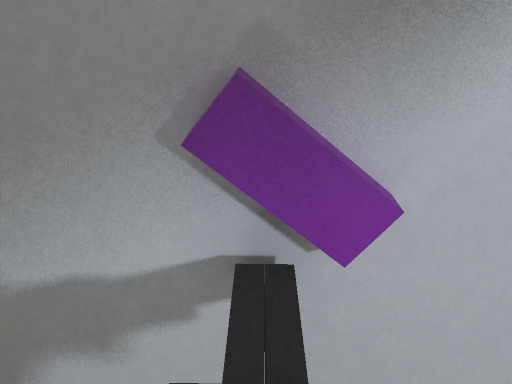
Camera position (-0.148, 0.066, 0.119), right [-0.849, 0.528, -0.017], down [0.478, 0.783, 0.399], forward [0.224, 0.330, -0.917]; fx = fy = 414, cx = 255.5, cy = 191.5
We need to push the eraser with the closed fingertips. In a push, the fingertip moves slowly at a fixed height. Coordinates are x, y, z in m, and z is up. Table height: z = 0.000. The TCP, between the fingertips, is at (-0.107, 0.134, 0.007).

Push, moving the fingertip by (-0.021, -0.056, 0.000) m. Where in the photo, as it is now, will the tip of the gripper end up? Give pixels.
(222, 98)

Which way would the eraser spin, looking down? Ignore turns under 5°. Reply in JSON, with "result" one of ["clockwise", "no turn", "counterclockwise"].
{"result": "clockwise"}

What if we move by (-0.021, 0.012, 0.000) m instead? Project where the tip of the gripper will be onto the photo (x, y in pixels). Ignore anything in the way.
(339, 278)

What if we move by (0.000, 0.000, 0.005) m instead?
(264, 290)
